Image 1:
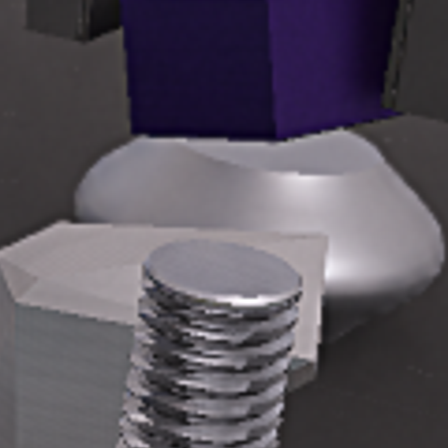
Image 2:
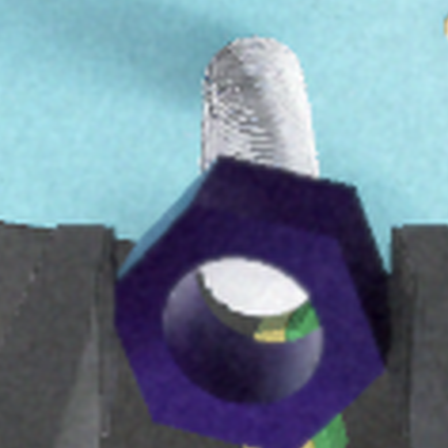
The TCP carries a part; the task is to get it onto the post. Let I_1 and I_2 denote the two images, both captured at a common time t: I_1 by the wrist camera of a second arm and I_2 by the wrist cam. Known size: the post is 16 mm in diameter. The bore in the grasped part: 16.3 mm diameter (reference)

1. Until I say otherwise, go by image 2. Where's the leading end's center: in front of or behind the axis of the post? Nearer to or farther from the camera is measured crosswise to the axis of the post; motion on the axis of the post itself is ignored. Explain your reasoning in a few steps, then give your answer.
Image 2: leading end at (267, 274), post at (263, 259)
Image 1: leading end at (264, 110), post at (224, 267)
Let g be the gap along the axis, d the offset away from image 2's camera, and s the offset to the right in image 2
s ≈ 0.4 mm
In image 2 it looks 1.6 mm out along the axis: 0.43 g + 0.9 d = 1.6
In image 1 it looks 15.5 mm out along the axis: 0.93 g - 0.35 d - 0.07 s = 15.5
Solving: g = 14.7 mm, d = -5.3 mm
So: in front
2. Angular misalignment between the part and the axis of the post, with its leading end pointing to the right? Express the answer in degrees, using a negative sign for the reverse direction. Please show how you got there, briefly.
Leading end at (267, 274)
10 mm back along its center line: (248, 317)
If it were straight, that would be at (270, 317)
The difference has a component of 21.3 px to the left
At about 9.73 px/mm, that's 21.3 / 9.73 = 2.2 mm
Its tail end leans asin(2.2 / 10) = 13° that way, so its leading end points to the right
So: 13
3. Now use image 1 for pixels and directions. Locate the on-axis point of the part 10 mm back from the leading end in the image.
(257, 8)
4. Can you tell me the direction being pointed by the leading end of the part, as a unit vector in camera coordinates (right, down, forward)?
[0.06, 0.99, 0.16]
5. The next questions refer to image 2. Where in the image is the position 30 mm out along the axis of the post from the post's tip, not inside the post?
(270, 389)
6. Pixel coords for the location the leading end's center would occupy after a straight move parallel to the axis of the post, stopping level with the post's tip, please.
(264, 218)
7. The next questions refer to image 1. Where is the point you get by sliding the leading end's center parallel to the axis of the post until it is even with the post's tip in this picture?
(241, 251)
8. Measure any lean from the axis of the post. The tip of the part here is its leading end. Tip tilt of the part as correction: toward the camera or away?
As correction, the tip should be tilted 3° away from the camera.
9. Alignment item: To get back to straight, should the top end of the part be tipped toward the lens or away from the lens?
The top end should be tipped 3° toward the lens.
